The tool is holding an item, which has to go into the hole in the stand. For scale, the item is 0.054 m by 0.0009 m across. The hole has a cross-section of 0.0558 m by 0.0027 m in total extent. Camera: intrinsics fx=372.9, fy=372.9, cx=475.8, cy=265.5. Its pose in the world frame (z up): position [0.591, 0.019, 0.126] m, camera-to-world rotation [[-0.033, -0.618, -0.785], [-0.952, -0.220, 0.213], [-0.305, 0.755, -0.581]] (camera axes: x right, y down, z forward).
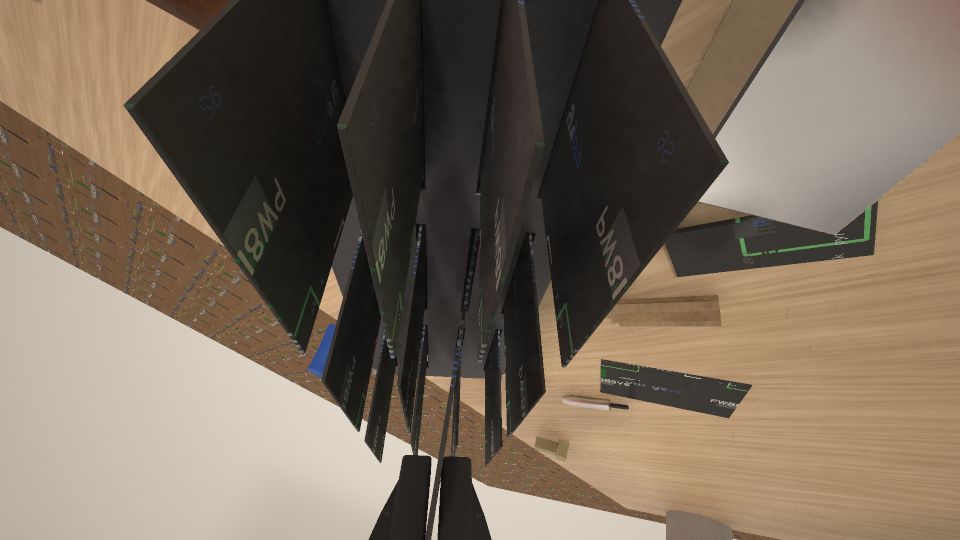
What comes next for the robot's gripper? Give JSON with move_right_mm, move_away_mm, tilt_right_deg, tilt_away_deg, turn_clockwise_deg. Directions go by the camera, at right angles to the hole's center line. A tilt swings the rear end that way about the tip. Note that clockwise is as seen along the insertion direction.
{"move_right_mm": -0.2, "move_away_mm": 1.4, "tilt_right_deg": 6, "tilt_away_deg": 6, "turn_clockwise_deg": 0}
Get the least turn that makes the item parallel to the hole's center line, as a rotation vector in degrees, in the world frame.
[5, -6, -2]
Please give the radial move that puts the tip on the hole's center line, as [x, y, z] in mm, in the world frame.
[-1.4, 0.3, 0.0]
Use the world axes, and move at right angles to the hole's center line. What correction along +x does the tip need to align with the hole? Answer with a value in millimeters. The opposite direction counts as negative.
-1.4
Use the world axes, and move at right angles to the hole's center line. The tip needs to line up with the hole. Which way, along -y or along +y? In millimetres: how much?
0.3 mm +y
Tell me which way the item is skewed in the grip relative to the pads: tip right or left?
Right
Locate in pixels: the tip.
(469, 282)
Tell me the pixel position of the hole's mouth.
(469, 276)
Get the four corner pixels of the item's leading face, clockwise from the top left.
(475, 233), (478, 234), (465, 320), (463, 319)
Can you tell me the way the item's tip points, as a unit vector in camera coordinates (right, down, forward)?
[0.11, -0.74, 0.66]
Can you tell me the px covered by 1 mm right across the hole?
2.6
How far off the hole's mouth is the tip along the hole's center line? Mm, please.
3.6 mm
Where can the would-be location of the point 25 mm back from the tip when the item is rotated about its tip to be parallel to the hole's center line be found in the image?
(467, 344)
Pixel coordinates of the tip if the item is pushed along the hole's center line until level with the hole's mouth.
(469, 274)
